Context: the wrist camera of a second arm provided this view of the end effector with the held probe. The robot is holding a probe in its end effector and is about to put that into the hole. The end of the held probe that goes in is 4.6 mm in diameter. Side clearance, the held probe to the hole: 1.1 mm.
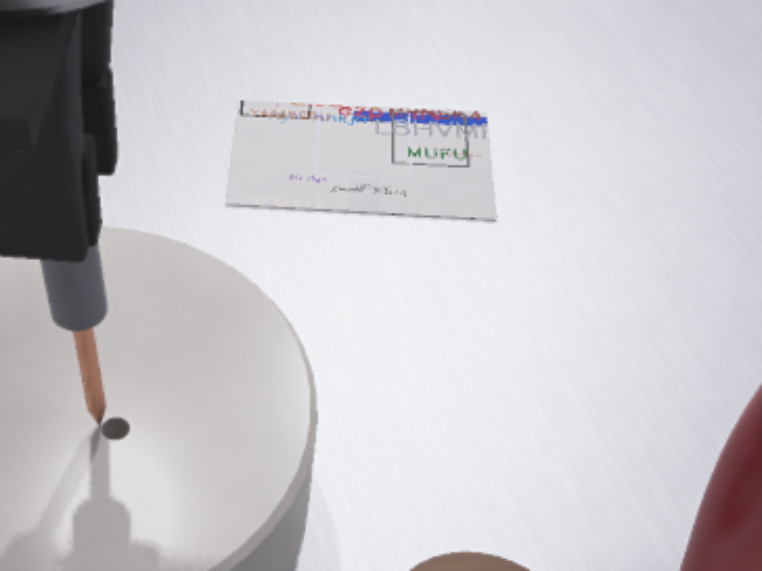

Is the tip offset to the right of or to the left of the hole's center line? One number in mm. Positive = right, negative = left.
-4
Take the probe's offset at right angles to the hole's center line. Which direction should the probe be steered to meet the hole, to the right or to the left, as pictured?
It should be steered to the right.
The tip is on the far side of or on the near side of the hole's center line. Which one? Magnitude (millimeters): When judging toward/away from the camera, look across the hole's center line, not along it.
Far side, 2 mm
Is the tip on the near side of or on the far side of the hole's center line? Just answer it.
Far side
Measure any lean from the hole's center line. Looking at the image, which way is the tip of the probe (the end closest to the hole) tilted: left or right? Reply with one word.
right
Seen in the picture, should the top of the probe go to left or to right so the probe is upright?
right
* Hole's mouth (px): (115, 428)
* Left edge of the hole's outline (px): (101, 430)
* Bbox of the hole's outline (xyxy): [101, 417, 129, 440]
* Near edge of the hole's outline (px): (116, 440)
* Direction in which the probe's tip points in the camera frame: [0.09, 0.68, 0.73]
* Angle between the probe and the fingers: 2 degrees
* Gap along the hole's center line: 0 mm
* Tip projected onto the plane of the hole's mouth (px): (99, 424)
